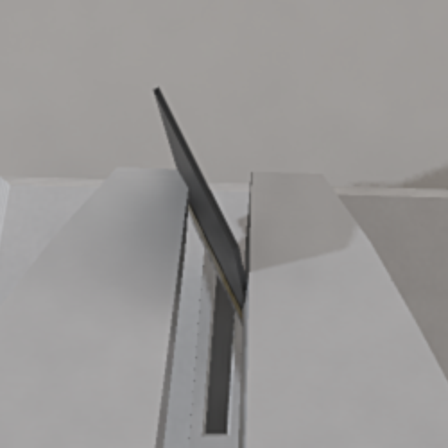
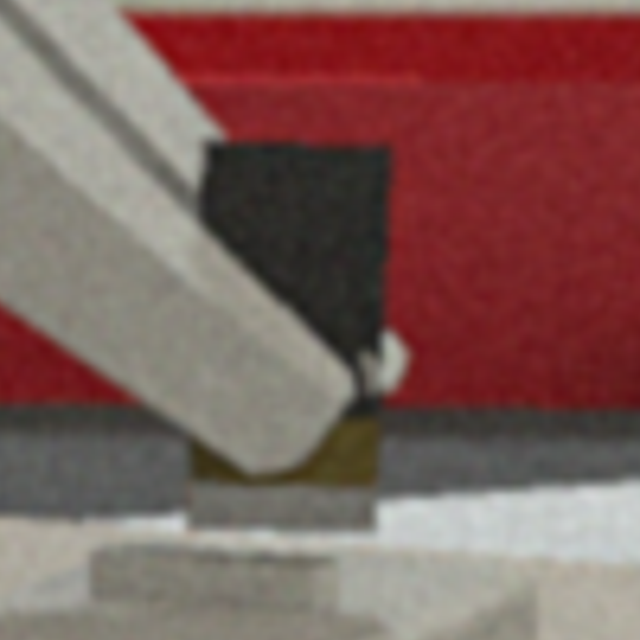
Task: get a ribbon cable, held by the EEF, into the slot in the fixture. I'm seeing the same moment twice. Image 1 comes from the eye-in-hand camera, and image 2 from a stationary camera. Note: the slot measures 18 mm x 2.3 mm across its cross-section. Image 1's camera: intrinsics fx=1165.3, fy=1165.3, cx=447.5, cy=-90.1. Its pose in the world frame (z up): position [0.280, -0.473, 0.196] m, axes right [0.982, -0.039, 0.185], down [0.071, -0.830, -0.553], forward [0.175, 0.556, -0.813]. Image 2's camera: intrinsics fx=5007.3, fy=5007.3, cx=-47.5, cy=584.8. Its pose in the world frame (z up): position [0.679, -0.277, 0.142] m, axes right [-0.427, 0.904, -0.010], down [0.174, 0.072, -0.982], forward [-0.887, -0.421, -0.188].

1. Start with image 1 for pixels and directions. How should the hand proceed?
Swing the ribbon cable's upper end 6° right, pivoting on its bottom. Roll it 29° clockwise, as seen from its upper end. Shift the ribbon cable 6.2 mm toward the bottom of the picture. Then push it straight in.

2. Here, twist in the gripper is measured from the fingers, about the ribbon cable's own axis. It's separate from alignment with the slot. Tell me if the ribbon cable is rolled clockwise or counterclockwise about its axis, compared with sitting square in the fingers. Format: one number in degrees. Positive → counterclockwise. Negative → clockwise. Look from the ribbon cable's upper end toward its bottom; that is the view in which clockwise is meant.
29

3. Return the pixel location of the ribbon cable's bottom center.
(224, 280)

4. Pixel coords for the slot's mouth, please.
(222, 344)

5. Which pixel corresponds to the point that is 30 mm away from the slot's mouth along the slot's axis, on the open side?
(231, 258)

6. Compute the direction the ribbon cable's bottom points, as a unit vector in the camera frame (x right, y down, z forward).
[-0.08, 0.56, 0.83]

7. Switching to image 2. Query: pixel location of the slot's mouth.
(213, 553)

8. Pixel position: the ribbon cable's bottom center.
(281, 532)

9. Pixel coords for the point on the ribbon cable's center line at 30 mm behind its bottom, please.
(295, 184)

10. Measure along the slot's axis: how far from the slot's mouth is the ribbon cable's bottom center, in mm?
2.3 mm

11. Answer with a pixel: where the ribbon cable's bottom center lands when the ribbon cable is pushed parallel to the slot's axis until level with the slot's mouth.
(280, 558)

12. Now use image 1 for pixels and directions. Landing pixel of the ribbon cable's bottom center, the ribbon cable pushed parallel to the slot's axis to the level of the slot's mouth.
(224, 286)

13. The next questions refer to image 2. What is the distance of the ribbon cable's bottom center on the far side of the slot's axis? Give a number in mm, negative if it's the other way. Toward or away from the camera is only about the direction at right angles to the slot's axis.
-2.2

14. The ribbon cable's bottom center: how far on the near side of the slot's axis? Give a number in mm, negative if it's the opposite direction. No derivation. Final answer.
2.2

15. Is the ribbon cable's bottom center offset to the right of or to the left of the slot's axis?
right
